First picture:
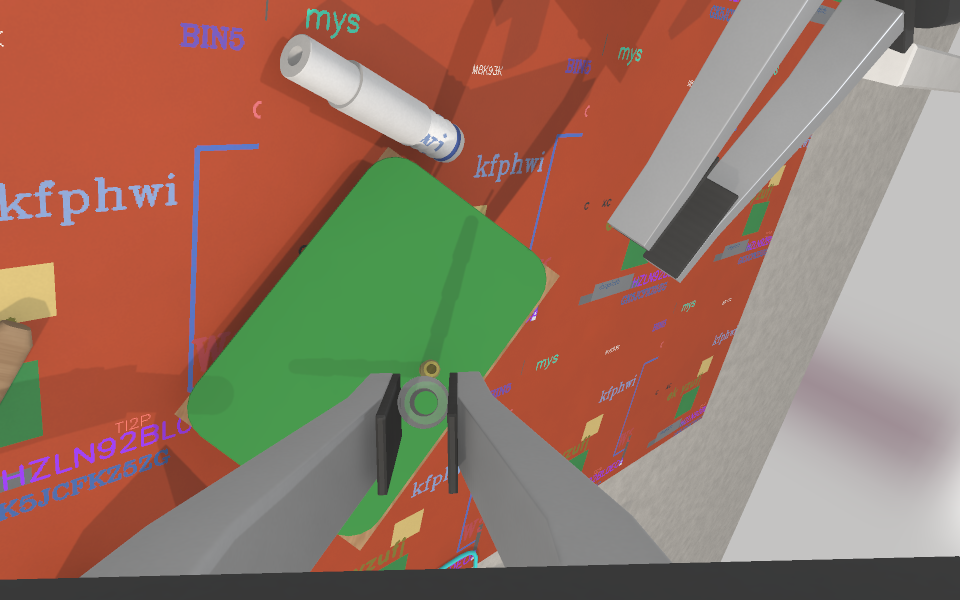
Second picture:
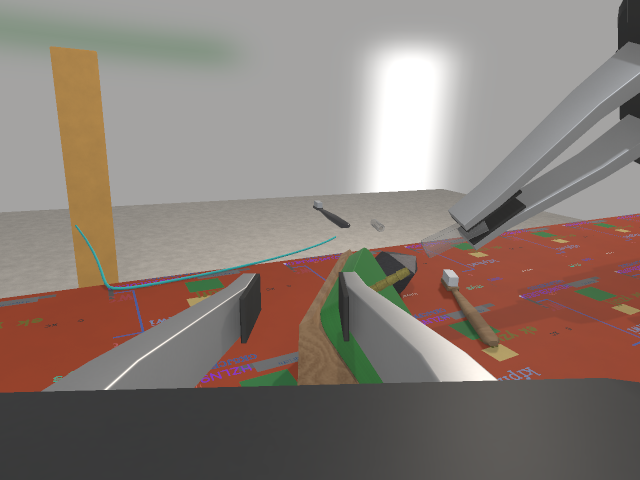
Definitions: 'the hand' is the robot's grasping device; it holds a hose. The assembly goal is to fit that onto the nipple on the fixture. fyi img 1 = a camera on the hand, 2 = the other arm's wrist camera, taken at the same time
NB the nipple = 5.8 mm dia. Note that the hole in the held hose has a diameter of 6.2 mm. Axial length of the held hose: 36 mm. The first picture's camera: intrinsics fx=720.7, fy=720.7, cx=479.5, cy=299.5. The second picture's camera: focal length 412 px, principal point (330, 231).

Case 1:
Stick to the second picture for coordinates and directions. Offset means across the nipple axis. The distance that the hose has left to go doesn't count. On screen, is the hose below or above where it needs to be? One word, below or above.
above
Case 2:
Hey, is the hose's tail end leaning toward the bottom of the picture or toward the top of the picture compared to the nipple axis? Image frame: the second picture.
down
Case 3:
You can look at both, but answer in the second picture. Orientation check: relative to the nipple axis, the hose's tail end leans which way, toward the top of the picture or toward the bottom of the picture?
down
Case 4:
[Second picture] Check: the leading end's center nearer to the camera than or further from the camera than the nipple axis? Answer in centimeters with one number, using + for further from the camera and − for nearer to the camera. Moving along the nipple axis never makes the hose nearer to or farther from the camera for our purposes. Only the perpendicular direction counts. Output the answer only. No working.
+0.72
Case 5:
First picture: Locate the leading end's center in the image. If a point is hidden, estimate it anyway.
(425, 402)
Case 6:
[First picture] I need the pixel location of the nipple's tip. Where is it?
(431, 369)
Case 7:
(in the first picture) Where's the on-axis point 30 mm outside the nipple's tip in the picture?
(436, 367)
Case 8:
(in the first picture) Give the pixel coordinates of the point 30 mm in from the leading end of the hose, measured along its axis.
(424, 402)
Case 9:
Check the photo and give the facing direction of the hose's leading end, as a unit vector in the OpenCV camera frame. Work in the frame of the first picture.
[-0.06, 0.14, 0.99]
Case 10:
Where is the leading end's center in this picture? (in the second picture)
(425, 249)
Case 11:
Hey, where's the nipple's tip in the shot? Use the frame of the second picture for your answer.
(408, 270)
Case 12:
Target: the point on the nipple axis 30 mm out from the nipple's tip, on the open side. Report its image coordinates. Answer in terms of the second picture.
(455, 244)
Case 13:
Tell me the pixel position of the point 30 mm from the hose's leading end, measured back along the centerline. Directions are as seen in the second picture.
(473, 225)
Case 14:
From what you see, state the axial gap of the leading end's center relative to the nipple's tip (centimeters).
1.35 cm
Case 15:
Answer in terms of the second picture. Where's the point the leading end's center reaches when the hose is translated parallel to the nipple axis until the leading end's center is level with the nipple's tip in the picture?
(405, 260)
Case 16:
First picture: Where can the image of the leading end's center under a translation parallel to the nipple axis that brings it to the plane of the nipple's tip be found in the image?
(424, 401)
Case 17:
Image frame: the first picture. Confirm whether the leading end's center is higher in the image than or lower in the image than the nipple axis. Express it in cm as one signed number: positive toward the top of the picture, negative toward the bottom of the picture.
-0.91
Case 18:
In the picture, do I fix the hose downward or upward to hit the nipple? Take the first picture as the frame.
Fix it upward in the picture.
